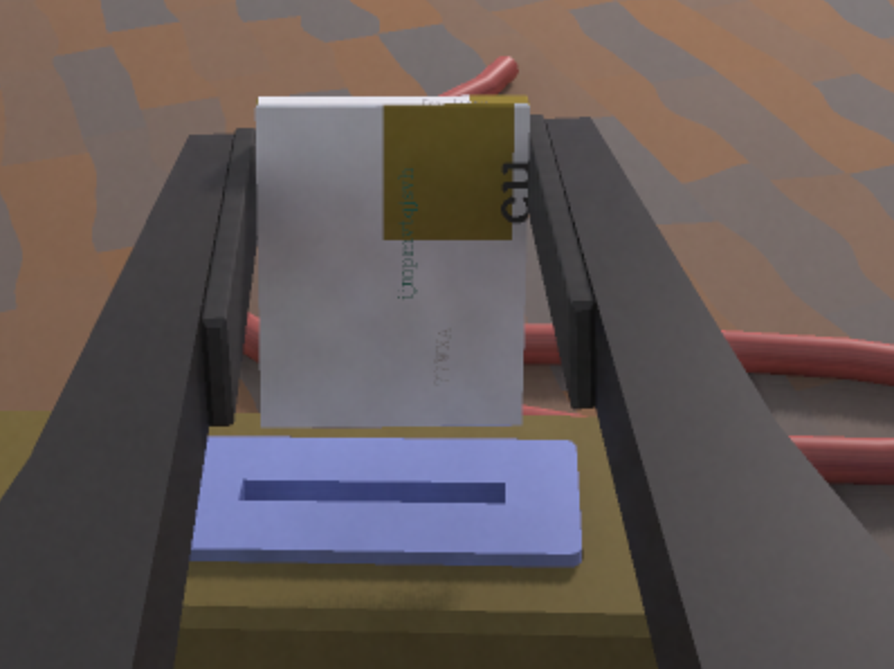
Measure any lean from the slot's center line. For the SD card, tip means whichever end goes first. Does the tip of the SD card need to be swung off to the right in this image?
Yes.
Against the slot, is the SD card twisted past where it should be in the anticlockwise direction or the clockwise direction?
anticlockwise
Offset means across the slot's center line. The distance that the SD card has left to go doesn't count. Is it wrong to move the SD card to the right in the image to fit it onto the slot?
Yes
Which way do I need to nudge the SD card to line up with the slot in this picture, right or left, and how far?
Left, 2.1 mm
